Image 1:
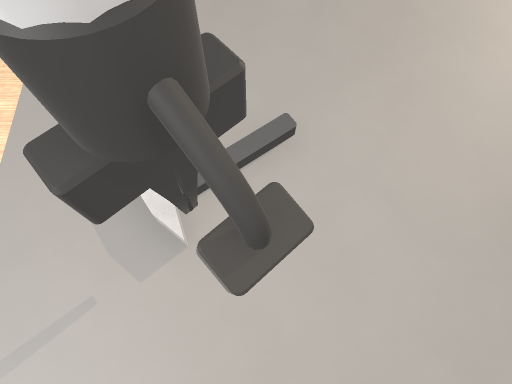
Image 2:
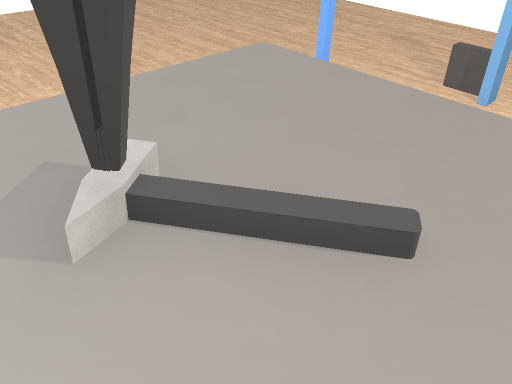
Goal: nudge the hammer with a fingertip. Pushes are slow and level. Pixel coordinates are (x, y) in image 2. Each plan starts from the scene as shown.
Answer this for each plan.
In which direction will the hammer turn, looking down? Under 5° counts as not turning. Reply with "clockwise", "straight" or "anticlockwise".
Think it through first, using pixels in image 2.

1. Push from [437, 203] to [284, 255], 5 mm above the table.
Center of mass: [131, 189]
Looking along the push, its line passes 82 mm left of the center of mass.
Pushing on the left turns it clockwise.
Answer: clockwise

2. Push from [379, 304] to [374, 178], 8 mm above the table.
Center of mass: [131, 189]
Looking along the push, its line passes 139 mm right of the center of mass.
Pushing on the right turns it counterclockwise.
Answer: anticlockwise

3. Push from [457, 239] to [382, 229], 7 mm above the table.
Center of mass: [131, 189]
Looking along the push, its line passes 1 mm right of the center of mass.
That leaves almost no lever to turn it.
Answer: straight
